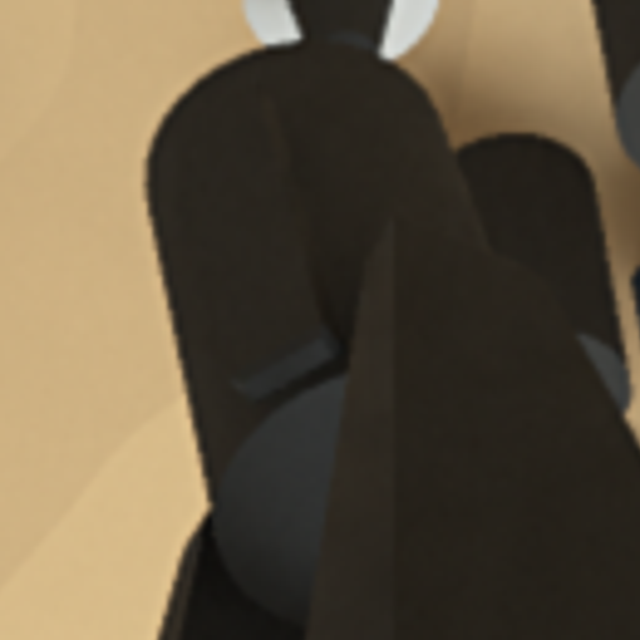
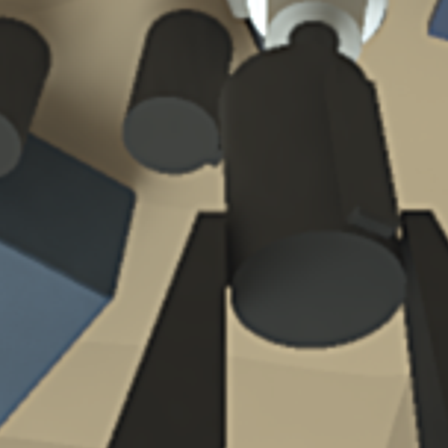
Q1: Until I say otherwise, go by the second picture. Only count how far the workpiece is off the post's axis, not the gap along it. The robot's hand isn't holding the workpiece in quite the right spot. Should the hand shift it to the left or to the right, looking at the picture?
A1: It should shift it to the right.
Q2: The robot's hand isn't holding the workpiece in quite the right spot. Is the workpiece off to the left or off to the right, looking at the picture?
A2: It's off to the left.
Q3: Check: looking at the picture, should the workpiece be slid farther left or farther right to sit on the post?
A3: Farther right
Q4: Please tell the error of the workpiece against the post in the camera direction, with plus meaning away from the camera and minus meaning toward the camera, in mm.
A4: -3 mm
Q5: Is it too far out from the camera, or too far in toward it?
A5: Too far in toward the camera, 3 mm.
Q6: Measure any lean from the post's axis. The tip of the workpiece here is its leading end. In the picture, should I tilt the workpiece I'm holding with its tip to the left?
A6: No
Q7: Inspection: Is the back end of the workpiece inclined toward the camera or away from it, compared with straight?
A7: The back end is inclined 4° away from the camera.
